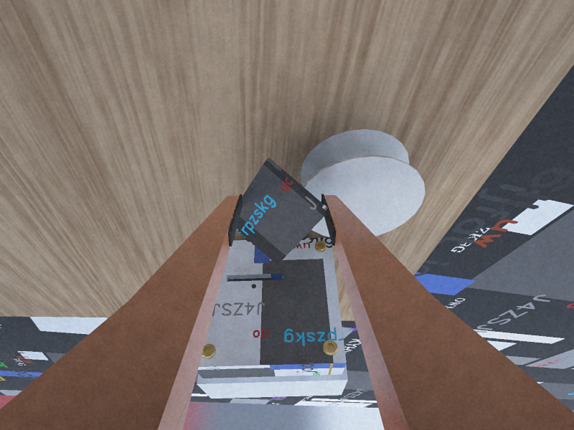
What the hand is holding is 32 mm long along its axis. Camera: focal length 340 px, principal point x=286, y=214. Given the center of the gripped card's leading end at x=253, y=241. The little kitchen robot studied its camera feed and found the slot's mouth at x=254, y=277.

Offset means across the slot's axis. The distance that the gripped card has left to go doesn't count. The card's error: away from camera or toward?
Toward the camera.
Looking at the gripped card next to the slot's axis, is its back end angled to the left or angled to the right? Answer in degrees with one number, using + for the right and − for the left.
31
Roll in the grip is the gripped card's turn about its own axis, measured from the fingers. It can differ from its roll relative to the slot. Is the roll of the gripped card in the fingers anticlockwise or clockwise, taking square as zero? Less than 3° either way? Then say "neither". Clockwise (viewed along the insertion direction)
Clockwise
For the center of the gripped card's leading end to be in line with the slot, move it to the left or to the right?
Left
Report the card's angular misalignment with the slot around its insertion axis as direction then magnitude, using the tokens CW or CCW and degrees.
CW 32
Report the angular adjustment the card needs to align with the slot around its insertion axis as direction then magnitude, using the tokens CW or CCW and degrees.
CCW 32
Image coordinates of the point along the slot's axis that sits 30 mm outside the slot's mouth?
x=245, y=238
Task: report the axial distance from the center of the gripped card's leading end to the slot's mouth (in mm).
34
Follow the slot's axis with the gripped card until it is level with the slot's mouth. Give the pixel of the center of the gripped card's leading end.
x=261, y=285
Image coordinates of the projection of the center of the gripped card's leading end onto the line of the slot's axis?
x=244, y=233
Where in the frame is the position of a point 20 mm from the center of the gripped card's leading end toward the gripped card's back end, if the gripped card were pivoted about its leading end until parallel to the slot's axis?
x=246, y=205
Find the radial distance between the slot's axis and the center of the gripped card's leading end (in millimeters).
5
